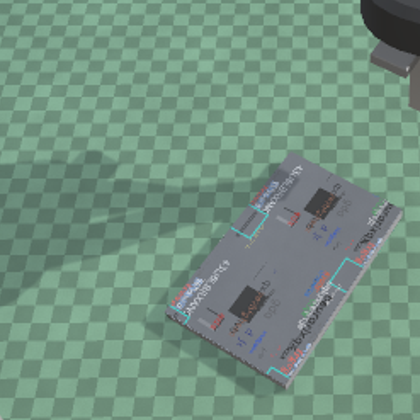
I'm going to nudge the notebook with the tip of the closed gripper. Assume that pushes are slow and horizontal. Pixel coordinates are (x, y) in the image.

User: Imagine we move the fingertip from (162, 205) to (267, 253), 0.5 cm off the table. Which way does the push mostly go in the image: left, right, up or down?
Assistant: right

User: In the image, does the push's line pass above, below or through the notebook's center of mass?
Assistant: Through it

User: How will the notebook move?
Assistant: It slides along with almost no turn.
